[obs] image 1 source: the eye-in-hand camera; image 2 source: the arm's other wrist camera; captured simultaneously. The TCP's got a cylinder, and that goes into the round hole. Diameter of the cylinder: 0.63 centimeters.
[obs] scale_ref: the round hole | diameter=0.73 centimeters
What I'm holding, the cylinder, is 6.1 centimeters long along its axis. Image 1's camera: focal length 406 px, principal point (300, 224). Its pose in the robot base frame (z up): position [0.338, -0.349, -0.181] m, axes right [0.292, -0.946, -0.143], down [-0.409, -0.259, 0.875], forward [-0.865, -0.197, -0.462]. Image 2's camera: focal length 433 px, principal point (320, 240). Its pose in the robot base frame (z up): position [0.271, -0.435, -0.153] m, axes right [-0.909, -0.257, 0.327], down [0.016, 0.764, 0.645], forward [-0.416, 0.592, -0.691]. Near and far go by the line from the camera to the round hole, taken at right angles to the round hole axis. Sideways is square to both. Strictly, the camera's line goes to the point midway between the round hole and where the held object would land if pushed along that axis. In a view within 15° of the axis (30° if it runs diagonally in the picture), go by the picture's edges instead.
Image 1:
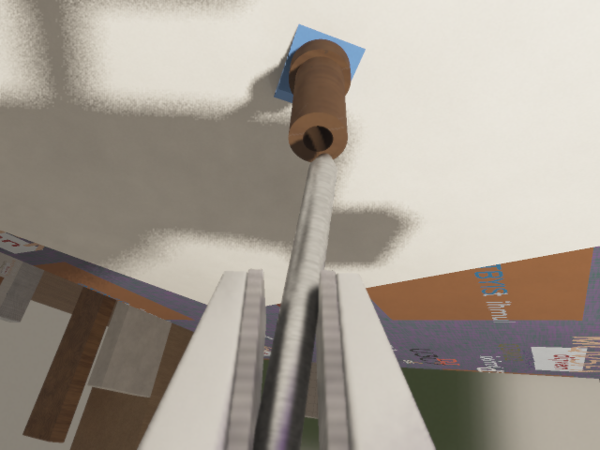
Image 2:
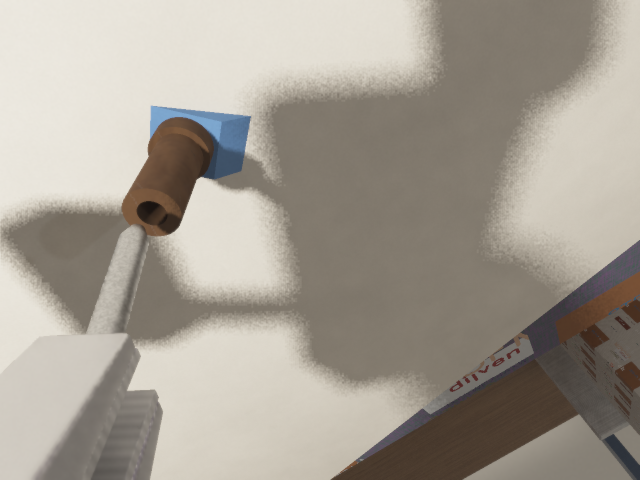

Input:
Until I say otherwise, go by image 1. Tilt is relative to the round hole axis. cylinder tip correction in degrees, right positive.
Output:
-6

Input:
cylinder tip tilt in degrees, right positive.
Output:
6

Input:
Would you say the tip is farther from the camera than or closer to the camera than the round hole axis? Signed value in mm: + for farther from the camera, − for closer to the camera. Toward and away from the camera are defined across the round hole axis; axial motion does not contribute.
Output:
-0.4

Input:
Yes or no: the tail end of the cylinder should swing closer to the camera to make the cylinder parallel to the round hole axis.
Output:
yes

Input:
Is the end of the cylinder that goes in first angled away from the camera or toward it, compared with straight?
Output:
toward
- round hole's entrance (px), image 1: (317, 139)
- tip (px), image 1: (324, 158)
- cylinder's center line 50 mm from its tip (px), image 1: (287, 380)
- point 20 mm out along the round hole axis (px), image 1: (316, 193)
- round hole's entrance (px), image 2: (152, 213)
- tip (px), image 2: (137, 229)
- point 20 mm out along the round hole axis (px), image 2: (126, 268)
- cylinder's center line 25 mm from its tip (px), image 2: (110, 319)
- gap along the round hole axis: 8.5 mm
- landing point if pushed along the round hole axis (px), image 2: (148, 207)
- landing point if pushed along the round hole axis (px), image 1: (325, 137)

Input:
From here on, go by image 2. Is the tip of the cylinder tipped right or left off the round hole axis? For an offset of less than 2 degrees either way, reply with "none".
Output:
left
